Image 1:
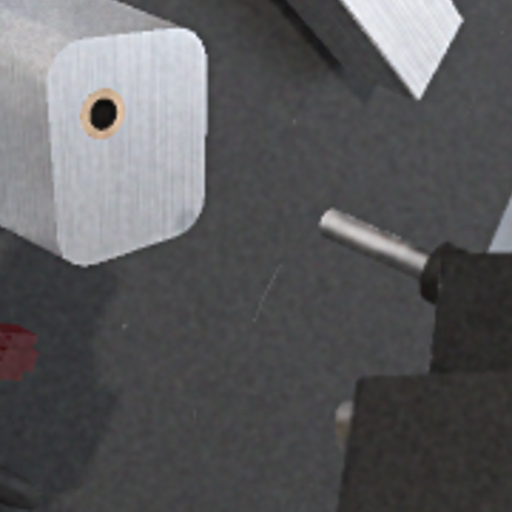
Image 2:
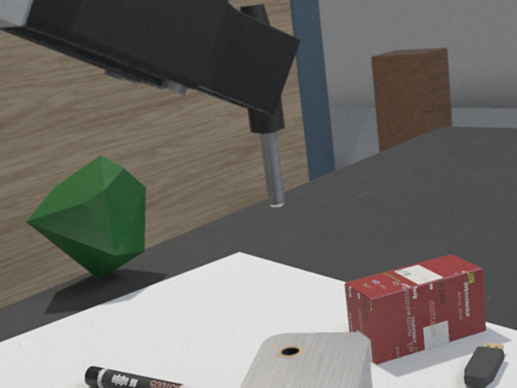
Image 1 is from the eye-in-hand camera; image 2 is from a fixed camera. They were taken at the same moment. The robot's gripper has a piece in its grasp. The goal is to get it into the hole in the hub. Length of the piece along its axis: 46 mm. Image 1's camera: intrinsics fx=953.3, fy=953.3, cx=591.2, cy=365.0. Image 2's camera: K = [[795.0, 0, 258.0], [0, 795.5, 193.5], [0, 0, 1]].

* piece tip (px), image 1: [326, 221]
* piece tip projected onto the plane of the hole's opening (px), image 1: [113, 125]
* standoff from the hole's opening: 38.4 mm
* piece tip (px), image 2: [277, 205]

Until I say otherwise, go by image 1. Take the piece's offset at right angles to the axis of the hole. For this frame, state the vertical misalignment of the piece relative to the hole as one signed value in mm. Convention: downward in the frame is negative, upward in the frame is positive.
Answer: -0.8 mm
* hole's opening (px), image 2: [290, 351]
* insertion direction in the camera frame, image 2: [0.12, 0.96, 0.25]
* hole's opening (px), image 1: [103, 114]
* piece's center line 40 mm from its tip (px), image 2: [255, 32]
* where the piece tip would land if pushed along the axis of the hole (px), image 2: [295, 355]
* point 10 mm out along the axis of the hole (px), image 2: [285, 314]
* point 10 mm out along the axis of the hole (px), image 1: [155, 137]

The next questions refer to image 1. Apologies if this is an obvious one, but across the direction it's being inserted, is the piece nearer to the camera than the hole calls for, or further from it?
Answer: further

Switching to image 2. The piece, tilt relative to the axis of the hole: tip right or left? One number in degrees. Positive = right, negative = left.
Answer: 0

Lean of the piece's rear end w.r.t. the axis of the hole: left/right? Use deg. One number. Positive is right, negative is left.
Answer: 0
